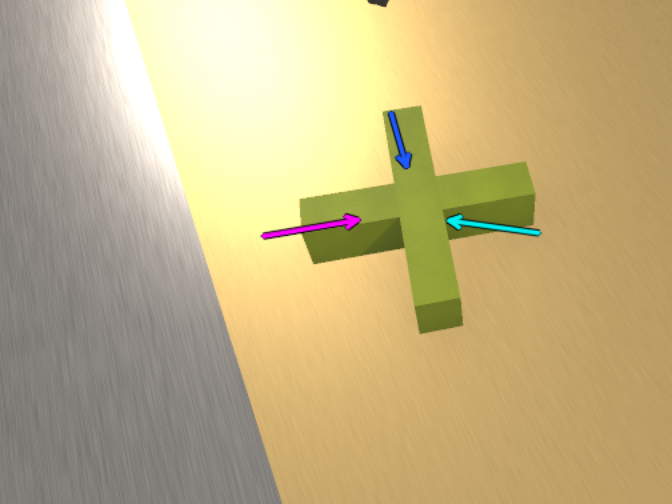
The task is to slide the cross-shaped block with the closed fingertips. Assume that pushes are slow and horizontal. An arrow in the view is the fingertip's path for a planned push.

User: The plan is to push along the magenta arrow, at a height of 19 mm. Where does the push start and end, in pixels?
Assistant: From (263, 236) to (357, 220)

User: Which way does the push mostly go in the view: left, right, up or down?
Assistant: right

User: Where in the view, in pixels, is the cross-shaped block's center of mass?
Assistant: (420, 212)

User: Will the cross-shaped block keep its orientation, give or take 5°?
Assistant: Yes.
